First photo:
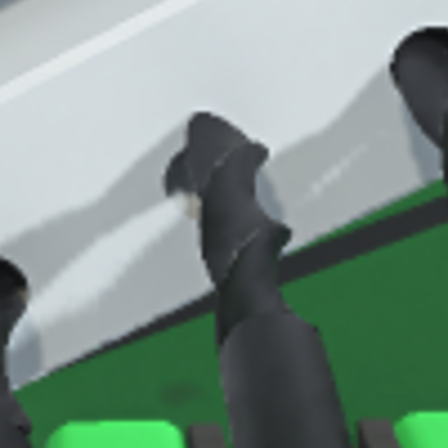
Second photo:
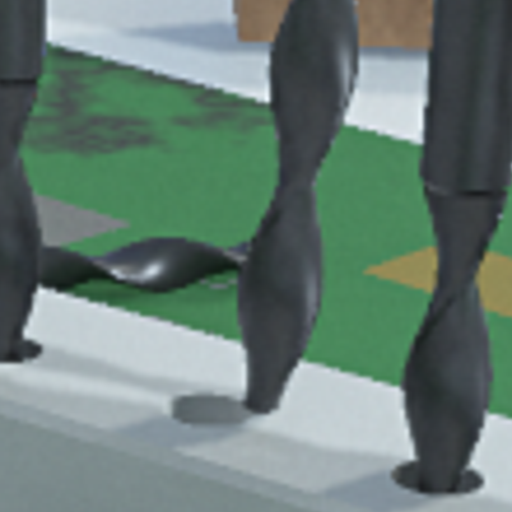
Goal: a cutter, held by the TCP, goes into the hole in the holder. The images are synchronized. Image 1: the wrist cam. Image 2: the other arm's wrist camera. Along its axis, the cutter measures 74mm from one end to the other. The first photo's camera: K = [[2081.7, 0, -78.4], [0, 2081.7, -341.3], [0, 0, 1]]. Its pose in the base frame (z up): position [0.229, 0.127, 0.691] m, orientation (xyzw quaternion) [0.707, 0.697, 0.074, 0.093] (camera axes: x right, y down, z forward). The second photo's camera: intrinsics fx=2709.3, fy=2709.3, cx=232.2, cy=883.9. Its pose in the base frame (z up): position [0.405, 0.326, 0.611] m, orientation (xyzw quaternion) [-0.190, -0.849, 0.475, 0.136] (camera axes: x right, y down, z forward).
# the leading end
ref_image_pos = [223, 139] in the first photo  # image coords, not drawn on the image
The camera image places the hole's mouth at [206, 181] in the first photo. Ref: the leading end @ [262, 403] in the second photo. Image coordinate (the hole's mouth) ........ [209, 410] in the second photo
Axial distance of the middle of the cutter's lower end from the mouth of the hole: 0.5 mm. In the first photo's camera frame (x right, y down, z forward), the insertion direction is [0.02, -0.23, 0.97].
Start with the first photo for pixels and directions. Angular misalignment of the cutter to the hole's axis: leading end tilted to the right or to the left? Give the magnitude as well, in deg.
right, 1°

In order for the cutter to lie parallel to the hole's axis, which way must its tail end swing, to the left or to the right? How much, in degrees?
right, 1°

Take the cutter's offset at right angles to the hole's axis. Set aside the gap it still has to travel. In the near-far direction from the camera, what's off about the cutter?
It's too near the camera.

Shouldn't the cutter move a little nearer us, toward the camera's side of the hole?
No

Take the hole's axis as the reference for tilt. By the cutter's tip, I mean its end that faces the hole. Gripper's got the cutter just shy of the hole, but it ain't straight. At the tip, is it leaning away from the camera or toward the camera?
Away

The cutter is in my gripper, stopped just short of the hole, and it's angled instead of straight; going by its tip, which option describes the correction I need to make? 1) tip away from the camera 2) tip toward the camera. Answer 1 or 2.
2
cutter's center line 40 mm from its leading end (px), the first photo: [271, 354]
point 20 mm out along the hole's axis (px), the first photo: [236, 311]
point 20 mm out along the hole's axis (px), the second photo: [221, 158]
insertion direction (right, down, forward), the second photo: [-0.05, 0.86, 0.51]
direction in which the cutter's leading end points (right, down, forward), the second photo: [-0.14, 0.89, 0.43]
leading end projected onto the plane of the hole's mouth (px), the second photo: [262, 409]
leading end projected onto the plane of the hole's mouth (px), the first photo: [222, 136]

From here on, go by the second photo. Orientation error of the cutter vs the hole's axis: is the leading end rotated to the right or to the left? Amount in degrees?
left, 5°

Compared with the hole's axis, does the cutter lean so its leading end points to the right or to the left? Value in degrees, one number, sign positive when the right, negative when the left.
-5
